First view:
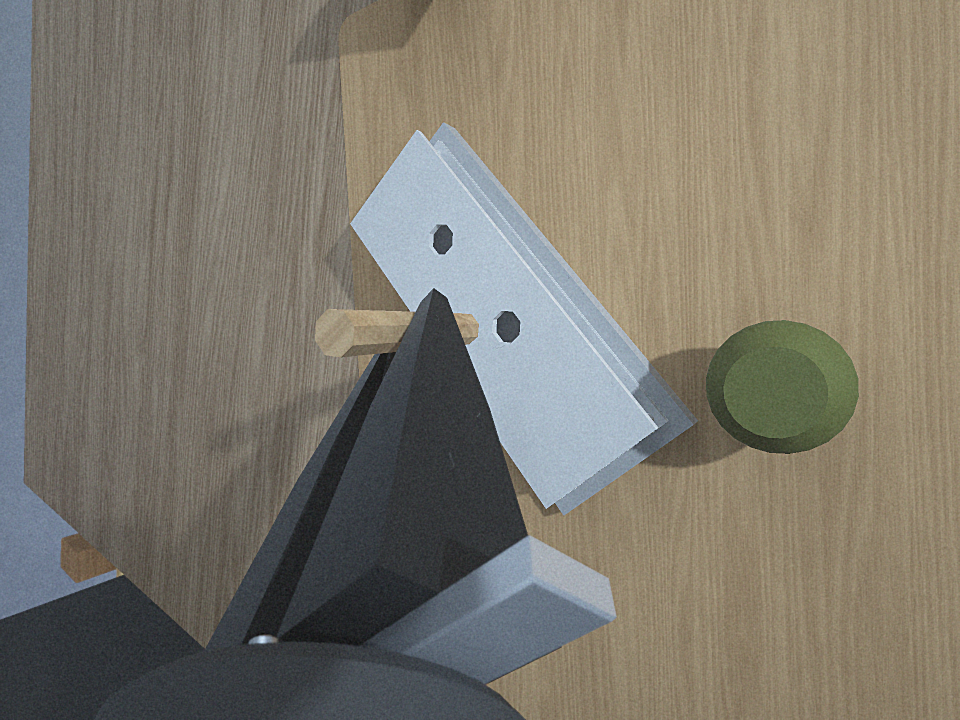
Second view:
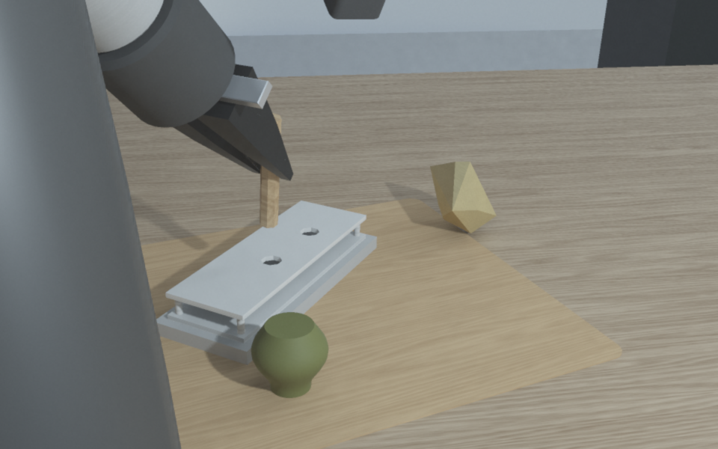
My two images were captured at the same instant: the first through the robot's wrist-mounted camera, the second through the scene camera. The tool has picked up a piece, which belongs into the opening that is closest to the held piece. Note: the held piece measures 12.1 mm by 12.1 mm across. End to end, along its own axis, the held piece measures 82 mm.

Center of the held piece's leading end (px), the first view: (464, 328)
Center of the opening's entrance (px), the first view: (506, 327)
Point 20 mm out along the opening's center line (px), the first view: (481, 327)
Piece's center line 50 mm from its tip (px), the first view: (399, 330)
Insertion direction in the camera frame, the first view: [0.54, -0.06, 0.84]
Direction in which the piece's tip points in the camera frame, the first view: [0.39, -0.07, 0.92]
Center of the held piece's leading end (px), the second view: (268, 223)
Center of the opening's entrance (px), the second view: (271, 260)
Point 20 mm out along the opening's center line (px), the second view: (270, 235)
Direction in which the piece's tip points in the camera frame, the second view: [-0.08, 0.83, 0.56]
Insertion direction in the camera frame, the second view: [-0.02, 0.91, 0.42]
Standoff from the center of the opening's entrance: 27.9 mm
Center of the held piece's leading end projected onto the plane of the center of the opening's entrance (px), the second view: (269, 258)
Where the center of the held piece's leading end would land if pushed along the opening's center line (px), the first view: (499, 327)

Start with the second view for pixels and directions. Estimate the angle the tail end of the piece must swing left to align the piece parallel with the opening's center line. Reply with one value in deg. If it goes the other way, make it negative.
+3

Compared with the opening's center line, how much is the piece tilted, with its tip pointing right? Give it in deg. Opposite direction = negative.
-3

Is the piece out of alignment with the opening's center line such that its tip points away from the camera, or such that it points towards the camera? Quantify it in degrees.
Away, 9°

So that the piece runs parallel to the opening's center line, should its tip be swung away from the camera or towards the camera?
Towards

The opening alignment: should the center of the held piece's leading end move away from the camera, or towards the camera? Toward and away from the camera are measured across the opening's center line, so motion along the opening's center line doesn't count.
Towards

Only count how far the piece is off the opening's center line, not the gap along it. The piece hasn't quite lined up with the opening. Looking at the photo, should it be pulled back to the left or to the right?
It should be pulled back to the right.

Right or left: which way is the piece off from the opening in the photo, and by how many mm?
Left, 1.3 mm

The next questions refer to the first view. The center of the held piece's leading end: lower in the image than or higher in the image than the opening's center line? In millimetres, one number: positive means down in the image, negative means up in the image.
+0.3

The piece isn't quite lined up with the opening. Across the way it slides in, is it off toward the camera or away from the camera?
away
